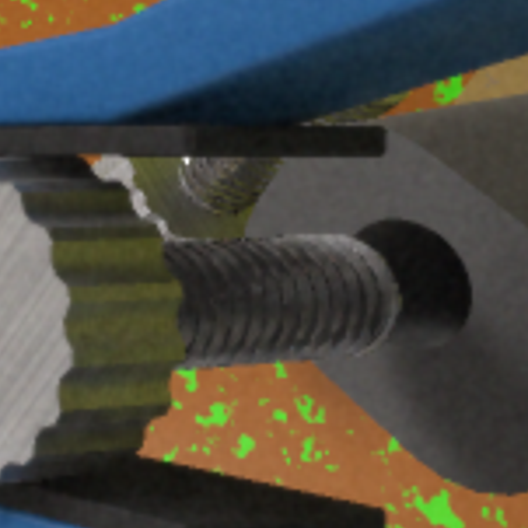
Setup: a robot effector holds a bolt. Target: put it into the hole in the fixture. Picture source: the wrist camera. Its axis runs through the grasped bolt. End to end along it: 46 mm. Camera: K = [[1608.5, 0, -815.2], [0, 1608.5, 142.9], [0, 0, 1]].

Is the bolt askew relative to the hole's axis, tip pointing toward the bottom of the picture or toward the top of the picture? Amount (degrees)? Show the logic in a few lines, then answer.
Tip at [341, 295]
30 mm back along its center line: [84, 309]
If it were straight, that would be at [84, 348]
The difference has a component of 37.9 px toward the top of the picture
At about 11.54 px/mm, that's 37.9 / 11.54 = 3.3 mm
Its rear end leans asin(3.3 / 30) = 6° that way, so its tip points toward the bottom of the picture
Answer: down, 6°
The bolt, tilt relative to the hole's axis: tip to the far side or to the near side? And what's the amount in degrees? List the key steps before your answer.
Tip at [341, 295]
30 mm back along its center line: [84, 309]
If it were straight, that would be at [84, 348]
The difference has a component of 10.9 px to the near side
At about 8.49 px/mm, that's 10.9 / 8.49 = 1.3 mm
Its rear end leans asin(1.3 / 30) = 2° that way, so its tip points to the far side
Answer: far side, 2°
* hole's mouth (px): [403, 284]
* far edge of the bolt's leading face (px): [287, 306]
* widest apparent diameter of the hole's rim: 143 px
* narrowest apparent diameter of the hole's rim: 118 px
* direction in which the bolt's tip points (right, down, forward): [0.96, -0.02, 0.27]
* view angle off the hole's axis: 39°
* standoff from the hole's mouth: 7.3 mm
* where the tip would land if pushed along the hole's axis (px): [400, 283]
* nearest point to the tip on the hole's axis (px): [344, 296]
